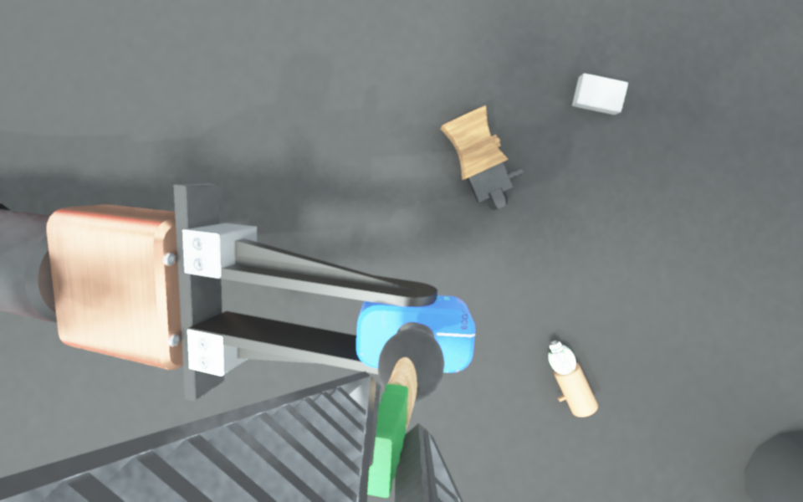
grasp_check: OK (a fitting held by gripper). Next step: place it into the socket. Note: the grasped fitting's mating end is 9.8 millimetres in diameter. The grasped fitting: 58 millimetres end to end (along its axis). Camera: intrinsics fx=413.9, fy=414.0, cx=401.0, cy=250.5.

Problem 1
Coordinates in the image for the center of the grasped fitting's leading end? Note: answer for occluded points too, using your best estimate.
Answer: [420, 337]

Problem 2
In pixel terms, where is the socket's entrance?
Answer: [412, 337]

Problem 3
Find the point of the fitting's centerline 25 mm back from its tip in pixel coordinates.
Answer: [407, 376]

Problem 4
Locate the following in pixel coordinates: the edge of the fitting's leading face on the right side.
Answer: [434, 337]

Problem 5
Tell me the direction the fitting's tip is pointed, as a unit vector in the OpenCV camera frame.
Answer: [0.18, -0.21, 0.96]

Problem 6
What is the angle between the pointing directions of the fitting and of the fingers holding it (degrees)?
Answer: 10.2

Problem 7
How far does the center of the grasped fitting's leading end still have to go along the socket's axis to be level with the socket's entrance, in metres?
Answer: 0.0078 m

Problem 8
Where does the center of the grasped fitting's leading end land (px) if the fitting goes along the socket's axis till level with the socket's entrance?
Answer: [419, 327]

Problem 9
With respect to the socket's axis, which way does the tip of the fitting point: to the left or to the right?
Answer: Right

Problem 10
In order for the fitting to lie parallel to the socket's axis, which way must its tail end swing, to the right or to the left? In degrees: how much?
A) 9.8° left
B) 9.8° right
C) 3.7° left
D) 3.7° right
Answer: B

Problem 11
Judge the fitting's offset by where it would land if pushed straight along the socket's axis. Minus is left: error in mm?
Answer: 2.6 mm

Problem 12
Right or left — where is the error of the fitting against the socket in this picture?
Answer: Right

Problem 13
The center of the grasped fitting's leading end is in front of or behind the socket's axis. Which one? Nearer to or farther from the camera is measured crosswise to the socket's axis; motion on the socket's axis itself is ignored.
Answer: In front

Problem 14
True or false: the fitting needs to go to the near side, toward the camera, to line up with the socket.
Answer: False
